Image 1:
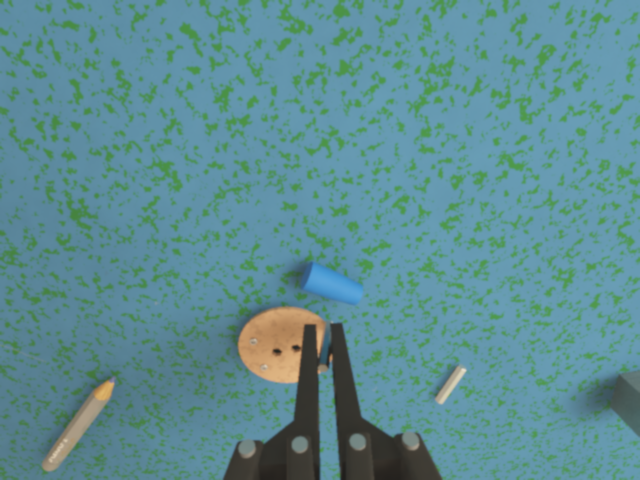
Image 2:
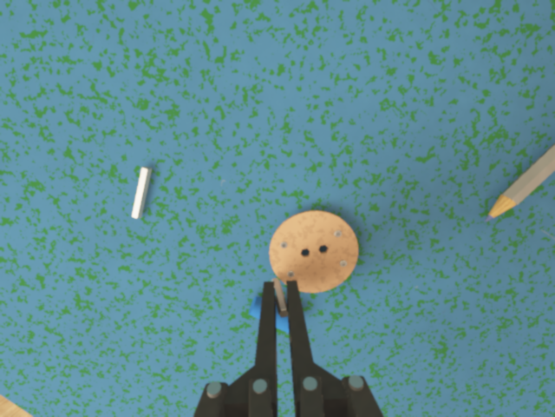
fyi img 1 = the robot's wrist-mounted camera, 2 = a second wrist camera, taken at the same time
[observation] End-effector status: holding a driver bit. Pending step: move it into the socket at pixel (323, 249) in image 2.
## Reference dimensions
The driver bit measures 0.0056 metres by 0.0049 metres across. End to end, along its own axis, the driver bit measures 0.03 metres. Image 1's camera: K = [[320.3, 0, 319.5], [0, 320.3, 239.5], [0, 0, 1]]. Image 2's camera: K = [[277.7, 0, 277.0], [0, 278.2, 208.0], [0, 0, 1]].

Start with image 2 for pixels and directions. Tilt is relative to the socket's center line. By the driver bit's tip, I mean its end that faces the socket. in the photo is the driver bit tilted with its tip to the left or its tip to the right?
left
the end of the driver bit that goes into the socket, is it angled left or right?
left
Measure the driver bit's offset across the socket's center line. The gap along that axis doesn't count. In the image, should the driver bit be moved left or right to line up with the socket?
Right
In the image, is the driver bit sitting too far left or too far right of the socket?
Left
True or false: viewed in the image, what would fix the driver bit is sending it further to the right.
True
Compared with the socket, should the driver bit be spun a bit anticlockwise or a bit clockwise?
anticlockwise
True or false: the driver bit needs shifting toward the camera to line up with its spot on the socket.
True
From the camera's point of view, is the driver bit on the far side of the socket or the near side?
The far side
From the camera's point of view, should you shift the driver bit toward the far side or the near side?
The near side
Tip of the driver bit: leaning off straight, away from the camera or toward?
Toward
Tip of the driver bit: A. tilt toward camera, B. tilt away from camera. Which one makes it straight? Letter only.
B
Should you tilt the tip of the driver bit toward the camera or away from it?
away
